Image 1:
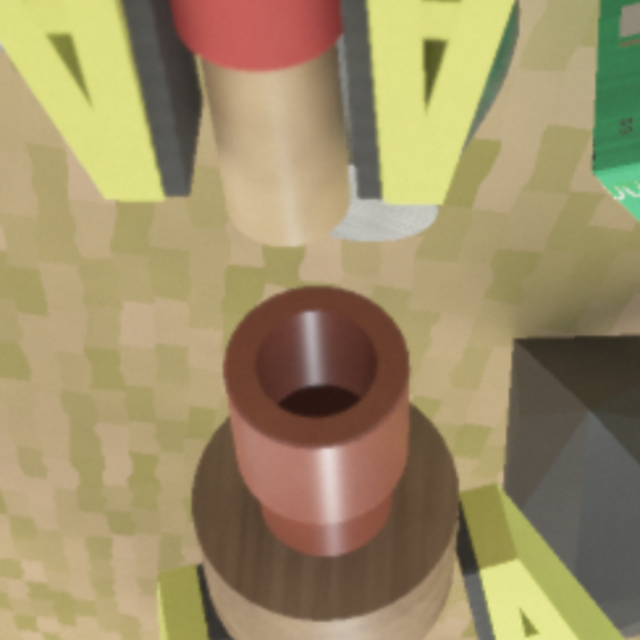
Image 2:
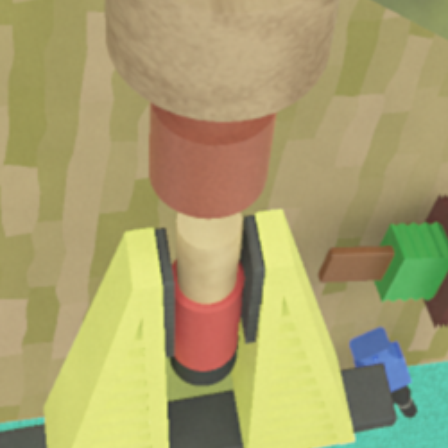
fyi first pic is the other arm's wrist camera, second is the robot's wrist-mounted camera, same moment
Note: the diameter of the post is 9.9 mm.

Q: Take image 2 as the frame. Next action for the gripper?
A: Swing the held object's rear end 7° toward the viewer, pivoting on its leading end. Shift the held object 2.5 mm away from the viewer. Then slide it straight on.

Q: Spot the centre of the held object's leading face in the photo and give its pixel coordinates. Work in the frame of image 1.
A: [316, 363]

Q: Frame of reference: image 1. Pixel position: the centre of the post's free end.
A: [288, 198]

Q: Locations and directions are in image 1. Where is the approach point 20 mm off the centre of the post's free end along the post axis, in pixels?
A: [308, 342]

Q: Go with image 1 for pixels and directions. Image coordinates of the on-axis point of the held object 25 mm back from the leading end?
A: [325, 480]

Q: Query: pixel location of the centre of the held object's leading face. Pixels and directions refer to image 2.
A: [208, 171]

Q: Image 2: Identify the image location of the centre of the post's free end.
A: [209, 220]

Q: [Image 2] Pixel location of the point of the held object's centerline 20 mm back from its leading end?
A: [216, 78]

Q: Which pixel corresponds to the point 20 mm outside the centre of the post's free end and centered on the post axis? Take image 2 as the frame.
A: [212, 155]

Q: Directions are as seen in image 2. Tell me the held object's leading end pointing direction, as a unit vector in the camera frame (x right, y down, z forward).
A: [-0.16, 0.64, 0.75]

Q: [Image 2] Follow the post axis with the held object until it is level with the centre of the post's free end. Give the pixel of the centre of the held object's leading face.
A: [205, 235]

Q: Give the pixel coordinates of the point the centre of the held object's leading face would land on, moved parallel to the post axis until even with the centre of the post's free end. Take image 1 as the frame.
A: [298, 221]
